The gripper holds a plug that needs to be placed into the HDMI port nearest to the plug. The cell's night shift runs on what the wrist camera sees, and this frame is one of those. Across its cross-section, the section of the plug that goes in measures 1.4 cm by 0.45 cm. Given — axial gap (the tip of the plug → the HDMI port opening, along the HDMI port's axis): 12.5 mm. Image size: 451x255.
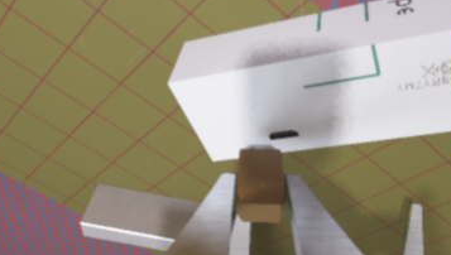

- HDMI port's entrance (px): (283, 134)
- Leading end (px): (259, 148)
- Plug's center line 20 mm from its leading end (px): (260, 171)
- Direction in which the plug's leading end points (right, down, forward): [-0.01, -0.40, 0.91]
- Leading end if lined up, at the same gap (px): (280, 154)
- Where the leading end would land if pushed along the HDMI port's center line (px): (263, 129)
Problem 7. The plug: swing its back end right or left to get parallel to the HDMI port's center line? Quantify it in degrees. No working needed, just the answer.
6° left
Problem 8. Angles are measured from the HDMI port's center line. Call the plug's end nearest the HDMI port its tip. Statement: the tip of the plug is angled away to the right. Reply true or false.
false
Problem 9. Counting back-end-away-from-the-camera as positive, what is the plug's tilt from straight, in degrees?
-21 degrees
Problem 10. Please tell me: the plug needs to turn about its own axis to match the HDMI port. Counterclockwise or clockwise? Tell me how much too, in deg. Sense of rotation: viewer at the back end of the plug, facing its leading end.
19° counterclockwise
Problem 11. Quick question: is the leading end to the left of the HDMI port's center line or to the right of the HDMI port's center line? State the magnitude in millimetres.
9.9 mm left
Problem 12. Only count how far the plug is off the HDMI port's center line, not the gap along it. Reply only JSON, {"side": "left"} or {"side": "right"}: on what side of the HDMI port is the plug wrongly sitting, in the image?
{"side": "left"}
